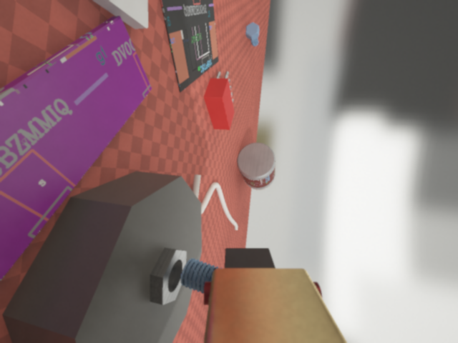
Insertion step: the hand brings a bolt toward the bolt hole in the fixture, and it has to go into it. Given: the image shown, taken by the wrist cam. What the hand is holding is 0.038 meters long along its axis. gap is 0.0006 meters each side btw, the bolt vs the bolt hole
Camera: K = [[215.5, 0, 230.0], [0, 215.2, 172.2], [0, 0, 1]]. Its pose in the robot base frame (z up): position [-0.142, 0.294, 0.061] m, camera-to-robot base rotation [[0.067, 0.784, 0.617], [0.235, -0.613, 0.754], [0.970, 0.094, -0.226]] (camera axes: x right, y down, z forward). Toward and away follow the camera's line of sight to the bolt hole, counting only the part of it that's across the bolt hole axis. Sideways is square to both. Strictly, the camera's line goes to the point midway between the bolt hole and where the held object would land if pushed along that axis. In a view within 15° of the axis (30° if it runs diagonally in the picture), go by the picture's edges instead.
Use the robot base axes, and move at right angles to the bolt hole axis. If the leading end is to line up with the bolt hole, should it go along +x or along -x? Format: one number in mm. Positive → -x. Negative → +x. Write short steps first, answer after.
Move down in the image ≈ 2.5 mm, along [0.39, -0.92, 0.00]
Move farther from the camera ≈ -1.8 mm, along [0.92, 0.39, 0.00]
x: 2.5 × 0.39 + -1.8 × 0.92 = -0.7 mm
=> 0.7
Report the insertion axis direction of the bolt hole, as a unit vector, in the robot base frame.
[0.00, 0.00, -1.00]
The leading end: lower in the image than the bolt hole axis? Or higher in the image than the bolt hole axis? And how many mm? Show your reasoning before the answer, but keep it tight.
Leading end at (187, 271), bolt hole at (175, 275)
Gap along the axis ≈ 4.1 mm
Pushed straight in, it lands at (178, 269)
Its miss has a component of 6.4 px up in the image
Scale that way ≈ 2.55 px/mm
Offset = 6.4 / 2.55 = 2.5 mm
=> higher, 2.5 mm
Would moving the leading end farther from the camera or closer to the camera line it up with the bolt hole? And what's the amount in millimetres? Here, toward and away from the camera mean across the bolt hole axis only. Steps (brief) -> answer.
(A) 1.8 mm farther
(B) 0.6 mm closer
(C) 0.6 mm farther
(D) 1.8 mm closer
Leading end at (187, 271), bolt hole at (175, 275)
Gap along the axis ≈ 4.1 mm
Pushed straight in, it lands at (178, 269)
Its miss has a component of 1.5 px farther from the camera
Scale that way ≈ 0.85 px/mm
Offset = 1.5 / 0.85 = 1.8 mm
=> D
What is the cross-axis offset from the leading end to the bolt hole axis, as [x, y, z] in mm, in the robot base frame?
[-0.6, -3.0, 0.0]
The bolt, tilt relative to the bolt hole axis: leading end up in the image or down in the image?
up
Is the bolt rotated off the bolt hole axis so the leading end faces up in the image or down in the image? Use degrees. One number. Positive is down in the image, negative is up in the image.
-7
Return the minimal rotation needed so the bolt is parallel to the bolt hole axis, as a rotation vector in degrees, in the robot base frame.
[-7, 0, 0]
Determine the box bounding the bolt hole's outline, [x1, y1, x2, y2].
[167, 259, 182, 292]
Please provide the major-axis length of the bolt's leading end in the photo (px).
29 px
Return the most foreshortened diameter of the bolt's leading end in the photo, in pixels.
10 px
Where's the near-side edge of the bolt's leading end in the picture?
(182, 270)
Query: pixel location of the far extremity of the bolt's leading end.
(192, 272)
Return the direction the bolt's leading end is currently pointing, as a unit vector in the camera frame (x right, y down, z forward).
[-0.93, -0.17, 0.32]
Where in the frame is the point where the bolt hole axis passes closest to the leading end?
(184, 277)
